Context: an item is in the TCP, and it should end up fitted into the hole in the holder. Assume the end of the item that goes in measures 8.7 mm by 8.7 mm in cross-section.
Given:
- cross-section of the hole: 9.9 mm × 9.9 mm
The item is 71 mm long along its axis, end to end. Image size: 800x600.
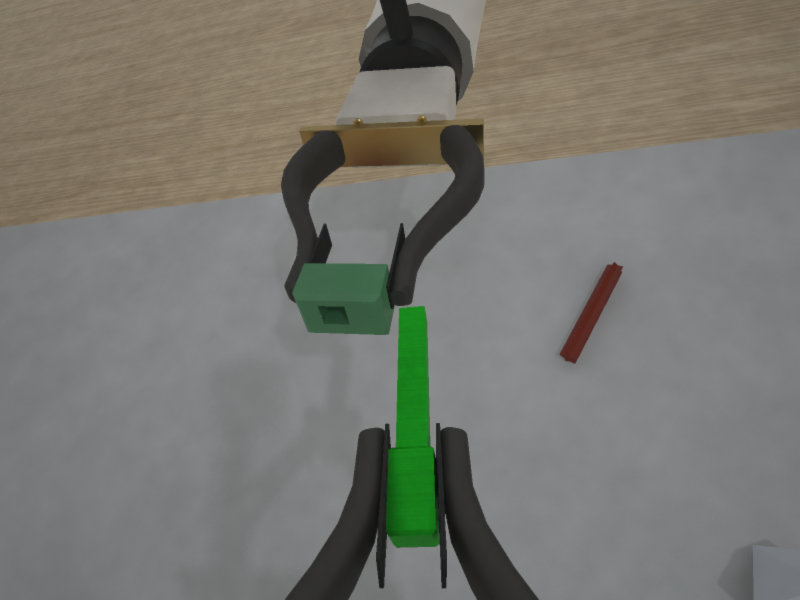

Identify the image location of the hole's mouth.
(333, 315)
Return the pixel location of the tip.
(413, 314)
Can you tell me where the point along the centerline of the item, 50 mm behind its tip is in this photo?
(413, 456)
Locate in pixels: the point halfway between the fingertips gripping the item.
(413, 437)
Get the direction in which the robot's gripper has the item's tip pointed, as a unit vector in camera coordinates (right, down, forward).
[0.01, -0.75, 0.66]
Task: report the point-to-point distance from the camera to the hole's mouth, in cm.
18.1 cm
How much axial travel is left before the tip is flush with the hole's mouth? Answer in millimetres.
3 mm
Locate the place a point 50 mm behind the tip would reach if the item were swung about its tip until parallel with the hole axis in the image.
(390, 452)
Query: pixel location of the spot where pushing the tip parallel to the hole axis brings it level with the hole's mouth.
(414, 308)
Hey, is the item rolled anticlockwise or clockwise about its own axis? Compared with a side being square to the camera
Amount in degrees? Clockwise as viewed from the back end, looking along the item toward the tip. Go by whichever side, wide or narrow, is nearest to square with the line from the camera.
anticlockwise, 7.4°
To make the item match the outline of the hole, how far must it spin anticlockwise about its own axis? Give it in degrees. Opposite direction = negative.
-1.3
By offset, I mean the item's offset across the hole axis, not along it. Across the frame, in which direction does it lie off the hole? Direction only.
right
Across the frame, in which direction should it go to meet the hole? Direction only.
left
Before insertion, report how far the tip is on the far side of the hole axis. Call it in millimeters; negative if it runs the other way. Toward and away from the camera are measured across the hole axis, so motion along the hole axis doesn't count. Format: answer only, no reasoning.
-14
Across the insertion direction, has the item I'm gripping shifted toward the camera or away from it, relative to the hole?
It has shifted toward the camera.
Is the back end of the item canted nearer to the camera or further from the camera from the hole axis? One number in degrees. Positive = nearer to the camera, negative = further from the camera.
-0.4
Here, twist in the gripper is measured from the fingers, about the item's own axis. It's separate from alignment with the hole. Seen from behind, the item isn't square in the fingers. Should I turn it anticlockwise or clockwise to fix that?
clockwise
